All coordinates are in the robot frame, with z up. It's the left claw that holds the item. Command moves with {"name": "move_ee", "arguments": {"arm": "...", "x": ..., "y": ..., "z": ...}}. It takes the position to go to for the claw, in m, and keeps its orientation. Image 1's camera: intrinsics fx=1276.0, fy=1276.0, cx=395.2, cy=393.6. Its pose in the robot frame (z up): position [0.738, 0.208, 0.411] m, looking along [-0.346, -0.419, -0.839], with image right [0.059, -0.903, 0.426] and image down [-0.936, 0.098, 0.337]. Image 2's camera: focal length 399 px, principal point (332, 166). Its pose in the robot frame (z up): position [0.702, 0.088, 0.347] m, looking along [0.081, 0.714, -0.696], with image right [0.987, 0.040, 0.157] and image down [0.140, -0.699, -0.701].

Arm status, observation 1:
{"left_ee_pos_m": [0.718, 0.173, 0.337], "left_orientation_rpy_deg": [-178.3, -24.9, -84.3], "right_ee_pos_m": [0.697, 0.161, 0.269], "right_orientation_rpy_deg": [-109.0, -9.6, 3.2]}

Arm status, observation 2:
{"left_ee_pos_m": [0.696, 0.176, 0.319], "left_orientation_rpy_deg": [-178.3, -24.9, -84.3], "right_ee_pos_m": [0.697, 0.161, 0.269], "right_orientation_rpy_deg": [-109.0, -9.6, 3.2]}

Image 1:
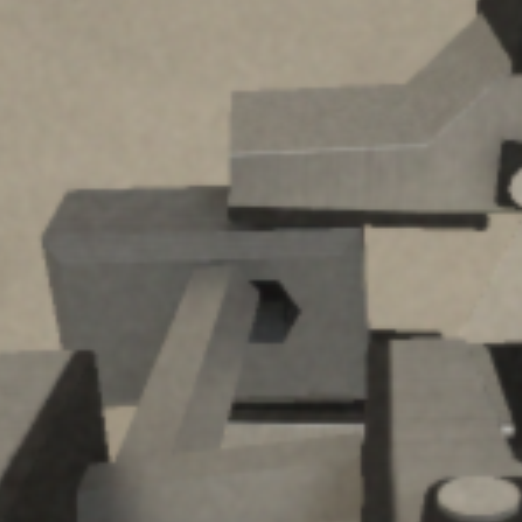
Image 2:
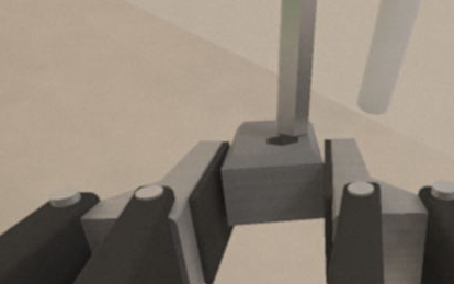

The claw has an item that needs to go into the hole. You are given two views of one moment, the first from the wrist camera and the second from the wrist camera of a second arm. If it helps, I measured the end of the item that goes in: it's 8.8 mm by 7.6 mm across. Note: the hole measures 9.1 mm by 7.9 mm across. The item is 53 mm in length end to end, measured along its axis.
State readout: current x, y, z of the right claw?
[0.697, 0.161, 0.269]
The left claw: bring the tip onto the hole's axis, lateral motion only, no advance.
{"name": "move_ee", "arguments": {"arm": "left", "x": 0.694, "y": 0.172, "z": 0.320}}
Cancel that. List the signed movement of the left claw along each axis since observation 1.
[-0.022, 0.003, -0.018]
